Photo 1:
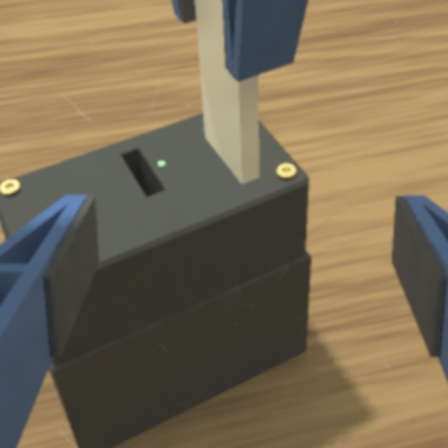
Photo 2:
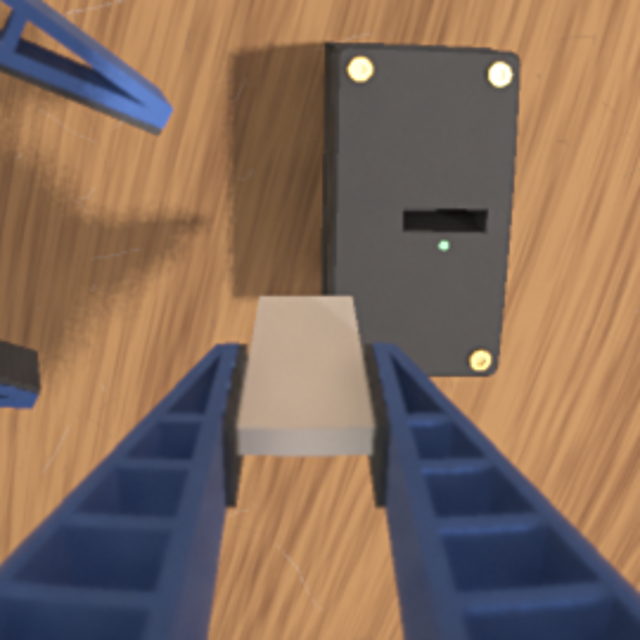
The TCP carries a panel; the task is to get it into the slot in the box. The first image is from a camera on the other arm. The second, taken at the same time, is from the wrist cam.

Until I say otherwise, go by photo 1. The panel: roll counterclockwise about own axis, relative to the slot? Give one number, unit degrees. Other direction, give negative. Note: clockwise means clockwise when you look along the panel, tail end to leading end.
+1
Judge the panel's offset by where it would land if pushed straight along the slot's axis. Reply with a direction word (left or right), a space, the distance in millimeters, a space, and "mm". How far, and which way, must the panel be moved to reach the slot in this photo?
left 23.1 mm
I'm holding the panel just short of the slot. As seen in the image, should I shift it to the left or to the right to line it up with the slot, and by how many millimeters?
To the left, 23.1 mm
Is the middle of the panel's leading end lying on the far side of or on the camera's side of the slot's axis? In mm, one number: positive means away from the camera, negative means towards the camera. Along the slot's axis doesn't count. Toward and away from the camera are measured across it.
-26.1
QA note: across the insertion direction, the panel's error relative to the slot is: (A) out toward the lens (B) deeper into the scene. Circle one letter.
A
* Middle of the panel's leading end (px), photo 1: [231, 157]
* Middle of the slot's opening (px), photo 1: [142, 171]
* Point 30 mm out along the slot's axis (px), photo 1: [129, 86]
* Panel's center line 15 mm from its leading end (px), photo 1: [229, 107]
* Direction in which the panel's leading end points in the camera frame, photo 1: [0.02, 0.77, 0.64]
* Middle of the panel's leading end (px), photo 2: [305, 306]
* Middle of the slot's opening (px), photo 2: [445, 220]
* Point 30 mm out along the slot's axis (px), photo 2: [470, 254]
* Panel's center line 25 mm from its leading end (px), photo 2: [305, 353]
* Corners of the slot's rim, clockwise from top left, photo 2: [403, 208], [487, 209], [485, 232], [402, 231]
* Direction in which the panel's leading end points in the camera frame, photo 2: [0.00, -0.29, 0.96]
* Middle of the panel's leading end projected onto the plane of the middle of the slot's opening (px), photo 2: [305, 270]
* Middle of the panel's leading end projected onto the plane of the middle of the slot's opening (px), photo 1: [234, 230]
